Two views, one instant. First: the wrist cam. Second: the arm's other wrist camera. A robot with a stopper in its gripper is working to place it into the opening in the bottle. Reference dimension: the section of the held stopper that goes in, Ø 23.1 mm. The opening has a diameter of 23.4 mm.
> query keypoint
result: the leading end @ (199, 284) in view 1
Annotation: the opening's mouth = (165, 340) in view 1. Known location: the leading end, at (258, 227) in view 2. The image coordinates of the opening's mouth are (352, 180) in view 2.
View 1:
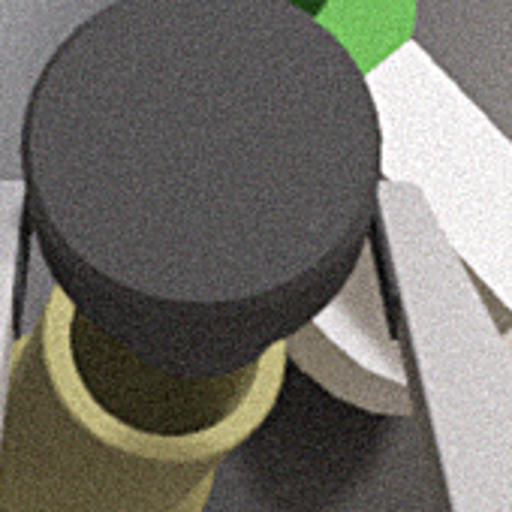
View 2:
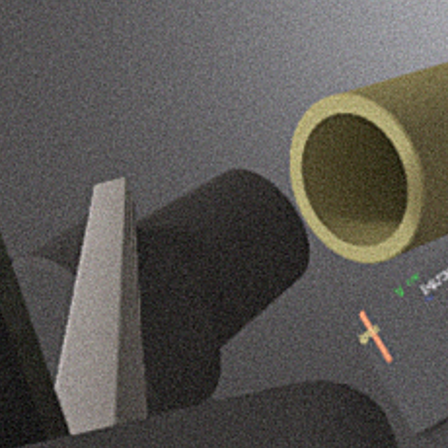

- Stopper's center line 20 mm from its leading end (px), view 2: (170, 289)
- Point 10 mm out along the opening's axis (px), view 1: (184, 315)
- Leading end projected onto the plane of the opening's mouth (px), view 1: (152, 349)
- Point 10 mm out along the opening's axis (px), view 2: (312, 194)
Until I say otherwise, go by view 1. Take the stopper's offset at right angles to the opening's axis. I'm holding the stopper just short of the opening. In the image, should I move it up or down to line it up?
up
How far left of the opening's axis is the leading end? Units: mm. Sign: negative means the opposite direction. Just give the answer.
2
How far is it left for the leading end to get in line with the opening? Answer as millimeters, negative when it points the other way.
-2
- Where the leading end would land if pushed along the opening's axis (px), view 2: (358, 190)
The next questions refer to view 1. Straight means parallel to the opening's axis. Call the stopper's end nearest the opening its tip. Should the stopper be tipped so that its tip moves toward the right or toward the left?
Its tip should move toward the left.
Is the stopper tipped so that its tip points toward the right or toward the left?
Its tip points toward the right.
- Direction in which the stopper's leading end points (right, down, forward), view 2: [0.72, -0.48, 0.50]
